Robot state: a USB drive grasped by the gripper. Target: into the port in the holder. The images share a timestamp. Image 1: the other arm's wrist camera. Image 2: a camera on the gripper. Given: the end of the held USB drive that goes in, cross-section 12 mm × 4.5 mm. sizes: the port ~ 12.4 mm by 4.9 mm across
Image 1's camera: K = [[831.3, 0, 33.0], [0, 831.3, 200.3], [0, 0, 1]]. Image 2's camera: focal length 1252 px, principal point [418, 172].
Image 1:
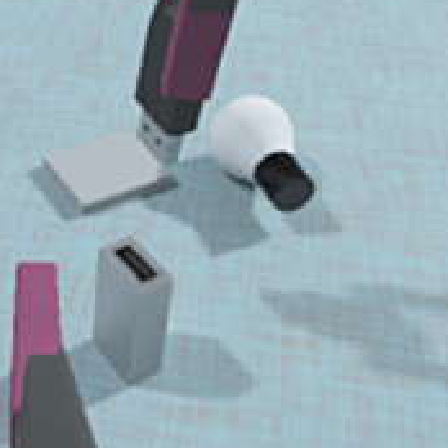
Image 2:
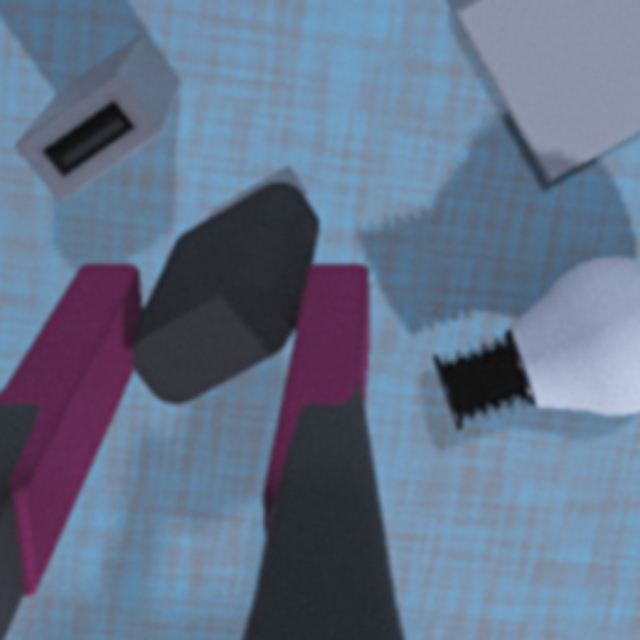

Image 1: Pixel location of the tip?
[156, 149]
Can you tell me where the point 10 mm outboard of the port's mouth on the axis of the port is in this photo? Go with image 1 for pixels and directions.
[138, 232]
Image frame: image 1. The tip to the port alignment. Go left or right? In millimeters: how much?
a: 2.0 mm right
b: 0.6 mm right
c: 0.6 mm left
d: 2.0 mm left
d
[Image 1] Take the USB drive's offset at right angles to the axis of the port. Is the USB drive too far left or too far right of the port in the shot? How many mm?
Right, 2.0 mm
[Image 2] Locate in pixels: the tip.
[259, 201]
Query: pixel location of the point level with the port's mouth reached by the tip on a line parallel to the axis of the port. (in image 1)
[150, 200]
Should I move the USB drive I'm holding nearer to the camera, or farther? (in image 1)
I should move it nearer.
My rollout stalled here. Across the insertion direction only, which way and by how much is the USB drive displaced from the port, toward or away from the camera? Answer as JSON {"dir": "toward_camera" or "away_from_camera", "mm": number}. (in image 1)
{"dir": "away_from_camera", "mm": 23.5}
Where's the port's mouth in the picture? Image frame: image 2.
[88, 138]
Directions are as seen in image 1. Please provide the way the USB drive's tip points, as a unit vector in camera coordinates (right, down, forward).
[-0.06, 0.67, 0.74]
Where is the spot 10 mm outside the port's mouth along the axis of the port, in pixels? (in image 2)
[77, 157]
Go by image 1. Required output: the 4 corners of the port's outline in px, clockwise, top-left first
[112, 251], [128, 244], [159, 275], [142, 283]
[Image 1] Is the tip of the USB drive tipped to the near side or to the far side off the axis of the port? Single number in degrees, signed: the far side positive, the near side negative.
5.9
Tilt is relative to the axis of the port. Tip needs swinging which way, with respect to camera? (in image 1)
Toward the camera.
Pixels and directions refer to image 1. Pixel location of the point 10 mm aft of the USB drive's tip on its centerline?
[163, 118]
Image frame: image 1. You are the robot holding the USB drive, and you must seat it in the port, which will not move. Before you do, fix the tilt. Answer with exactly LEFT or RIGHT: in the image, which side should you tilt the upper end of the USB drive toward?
LEFT
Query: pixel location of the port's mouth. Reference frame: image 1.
[135, 263]
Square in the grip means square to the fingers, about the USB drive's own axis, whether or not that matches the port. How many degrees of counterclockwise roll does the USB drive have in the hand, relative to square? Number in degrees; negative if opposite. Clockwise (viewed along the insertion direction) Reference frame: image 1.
31.0
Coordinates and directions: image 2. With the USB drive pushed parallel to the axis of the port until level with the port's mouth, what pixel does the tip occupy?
[260, 167]
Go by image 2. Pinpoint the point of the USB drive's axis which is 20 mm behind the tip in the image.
[237, 265]
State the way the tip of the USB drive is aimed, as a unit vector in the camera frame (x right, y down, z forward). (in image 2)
[0.00, -0.33, 0.94]
